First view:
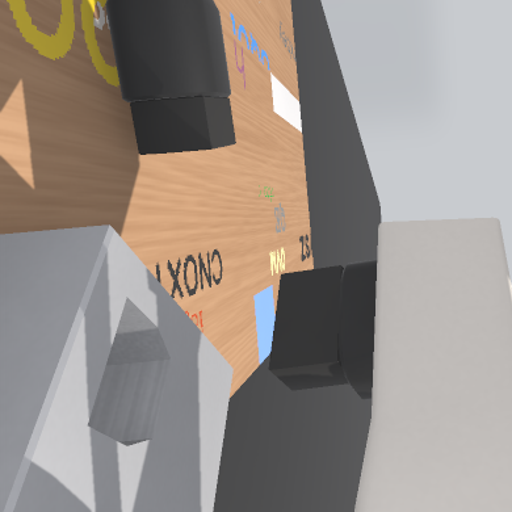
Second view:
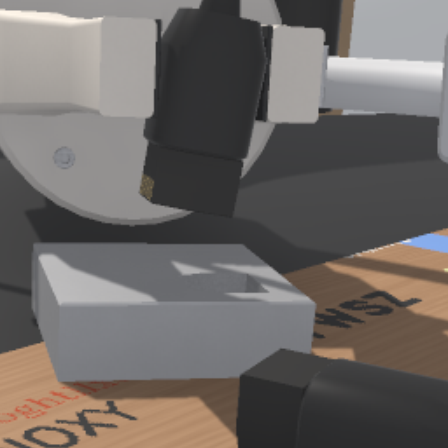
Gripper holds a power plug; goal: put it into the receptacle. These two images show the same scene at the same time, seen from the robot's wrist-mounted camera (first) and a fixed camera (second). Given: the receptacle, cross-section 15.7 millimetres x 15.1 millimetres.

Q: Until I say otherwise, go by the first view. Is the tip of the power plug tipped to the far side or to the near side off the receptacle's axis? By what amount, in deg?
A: Far side, 7.9 degrees

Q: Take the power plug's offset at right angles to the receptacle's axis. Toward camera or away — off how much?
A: 13.3 mm away from the camera.

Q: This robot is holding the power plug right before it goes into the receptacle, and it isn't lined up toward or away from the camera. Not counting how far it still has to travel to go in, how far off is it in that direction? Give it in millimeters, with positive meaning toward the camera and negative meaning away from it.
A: -13.3 mm

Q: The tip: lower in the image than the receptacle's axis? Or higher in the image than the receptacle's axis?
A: Higher

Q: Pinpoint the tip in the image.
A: (292, 339)

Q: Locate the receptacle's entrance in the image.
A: (138, 378)

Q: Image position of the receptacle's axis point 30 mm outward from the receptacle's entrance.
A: (368, 354)

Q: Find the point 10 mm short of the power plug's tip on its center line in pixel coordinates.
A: (353, 330)

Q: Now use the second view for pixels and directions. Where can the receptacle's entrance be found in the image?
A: (221, 282)

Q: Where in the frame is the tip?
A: (183, 204)

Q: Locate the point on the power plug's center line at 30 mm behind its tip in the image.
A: (215, 35)

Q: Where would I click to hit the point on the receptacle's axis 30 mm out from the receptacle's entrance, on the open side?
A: (233, 128)

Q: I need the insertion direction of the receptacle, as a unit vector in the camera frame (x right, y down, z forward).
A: [-0.06, 0.94, 0.34]

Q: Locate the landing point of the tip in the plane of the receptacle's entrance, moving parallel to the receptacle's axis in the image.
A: (177, 294)

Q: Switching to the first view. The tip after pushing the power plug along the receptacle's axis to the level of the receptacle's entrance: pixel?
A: (183, 349)
